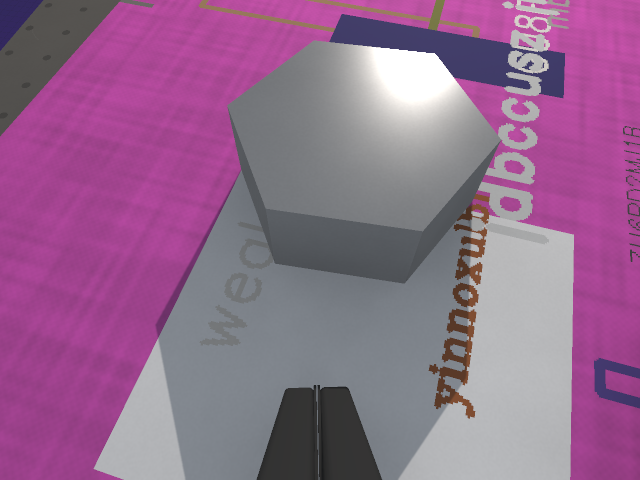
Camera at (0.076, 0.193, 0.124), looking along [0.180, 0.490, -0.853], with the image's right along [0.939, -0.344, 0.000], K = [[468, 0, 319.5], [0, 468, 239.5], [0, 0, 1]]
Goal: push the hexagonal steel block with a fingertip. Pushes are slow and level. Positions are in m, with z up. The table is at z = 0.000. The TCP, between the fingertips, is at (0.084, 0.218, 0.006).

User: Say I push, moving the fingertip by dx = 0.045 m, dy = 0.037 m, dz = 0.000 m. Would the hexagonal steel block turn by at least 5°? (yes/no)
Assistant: yes

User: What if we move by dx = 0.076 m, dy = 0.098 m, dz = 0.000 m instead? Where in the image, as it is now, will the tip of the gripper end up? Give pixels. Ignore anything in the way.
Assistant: (418, 75)
